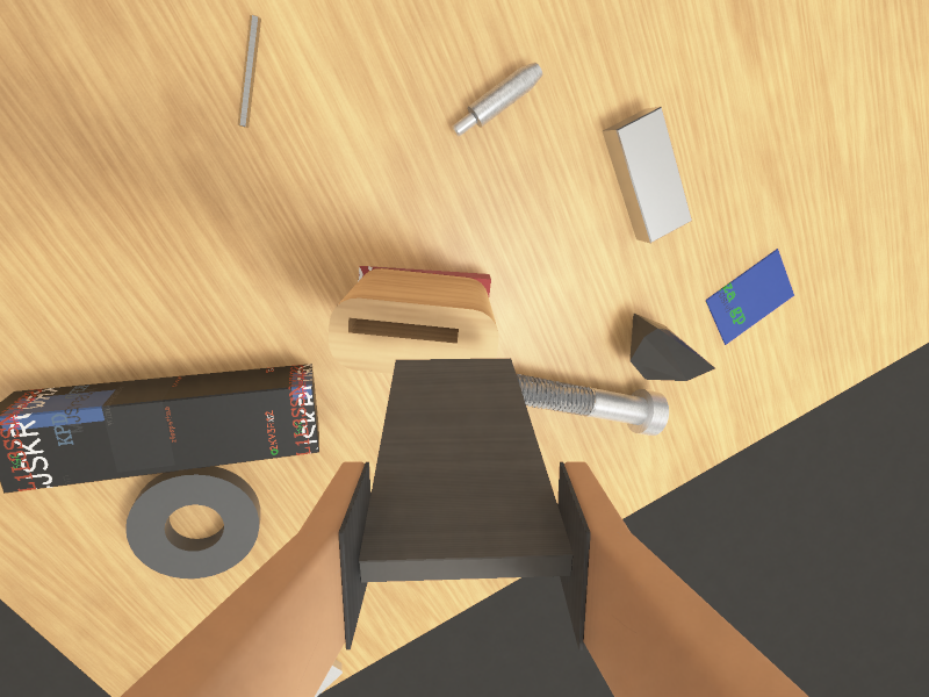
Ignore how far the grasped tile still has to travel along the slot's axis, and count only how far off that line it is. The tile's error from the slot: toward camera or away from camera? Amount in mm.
Away from camera, 5.0 mm.
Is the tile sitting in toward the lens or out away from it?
out
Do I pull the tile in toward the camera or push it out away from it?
Pull it in toward the camera, 5.0 mm.
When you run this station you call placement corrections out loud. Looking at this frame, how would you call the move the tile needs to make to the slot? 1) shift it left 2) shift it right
1
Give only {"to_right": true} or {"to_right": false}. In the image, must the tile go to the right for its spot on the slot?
{"to_right": false}
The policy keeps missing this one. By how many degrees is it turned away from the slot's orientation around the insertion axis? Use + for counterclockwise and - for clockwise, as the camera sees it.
6.2°
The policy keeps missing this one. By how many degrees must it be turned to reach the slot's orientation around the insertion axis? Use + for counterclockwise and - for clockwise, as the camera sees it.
-6.2°
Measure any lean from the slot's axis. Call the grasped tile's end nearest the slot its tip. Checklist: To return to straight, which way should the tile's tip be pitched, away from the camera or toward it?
The tip should be pitched 4.0° away from the camera.
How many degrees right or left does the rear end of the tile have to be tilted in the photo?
2.2° left.
